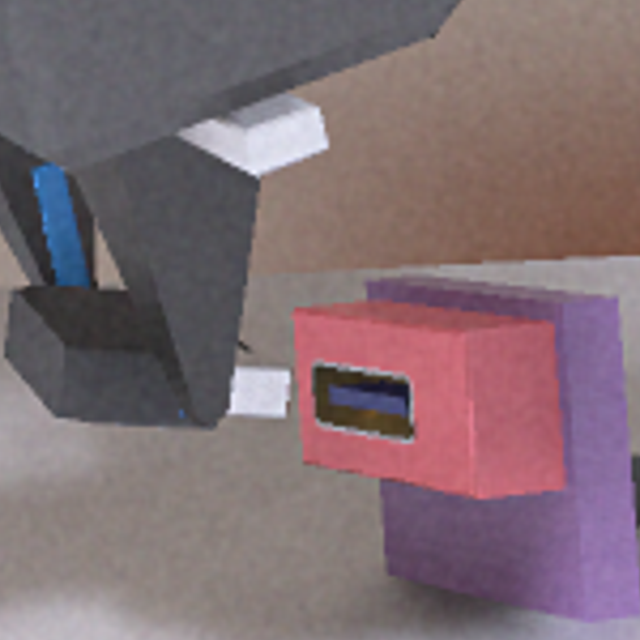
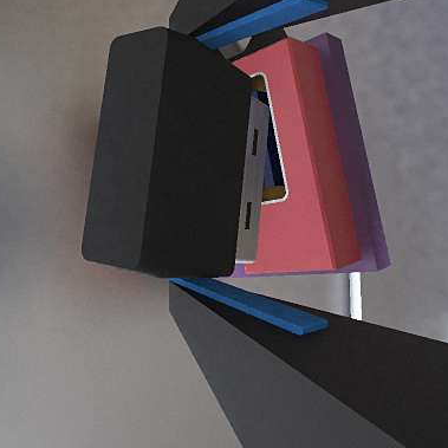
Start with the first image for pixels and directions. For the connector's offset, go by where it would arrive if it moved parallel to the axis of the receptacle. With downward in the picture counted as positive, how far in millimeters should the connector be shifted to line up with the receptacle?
+6.6 mm
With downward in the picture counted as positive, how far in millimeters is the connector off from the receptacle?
-6.6 mm
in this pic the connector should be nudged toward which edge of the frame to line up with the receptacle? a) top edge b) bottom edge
b
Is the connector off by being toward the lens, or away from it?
Toward the lens, 11.8 mm.
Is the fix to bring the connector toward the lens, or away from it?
Away from the lens, 11.8 mm.
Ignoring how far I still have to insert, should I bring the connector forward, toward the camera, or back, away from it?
I should bring it back.
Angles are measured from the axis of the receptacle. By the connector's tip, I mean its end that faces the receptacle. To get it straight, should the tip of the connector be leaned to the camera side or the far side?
Lean it 8° to the far side.
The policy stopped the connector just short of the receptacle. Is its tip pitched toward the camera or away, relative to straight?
Its tip is pitched toward the camera.
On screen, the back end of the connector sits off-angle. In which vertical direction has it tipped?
Up
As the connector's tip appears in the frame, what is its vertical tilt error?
Tip tilted down
